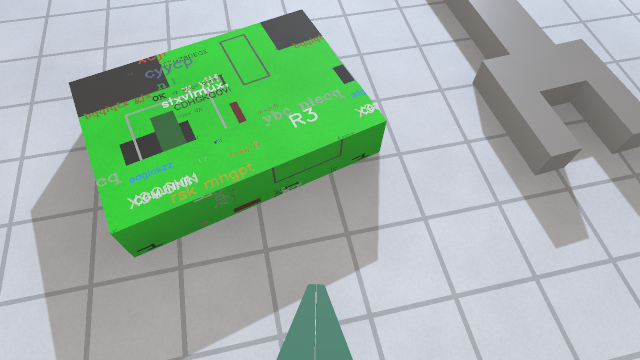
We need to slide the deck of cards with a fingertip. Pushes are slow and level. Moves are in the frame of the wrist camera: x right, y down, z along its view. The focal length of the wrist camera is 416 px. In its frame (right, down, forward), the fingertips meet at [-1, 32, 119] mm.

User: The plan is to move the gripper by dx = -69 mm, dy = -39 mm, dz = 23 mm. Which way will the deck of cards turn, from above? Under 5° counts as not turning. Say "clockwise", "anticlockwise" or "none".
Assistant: clockwise

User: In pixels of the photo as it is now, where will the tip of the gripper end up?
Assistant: [114, 158]

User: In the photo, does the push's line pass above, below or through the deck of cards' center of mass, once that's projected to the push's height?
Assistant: Below it
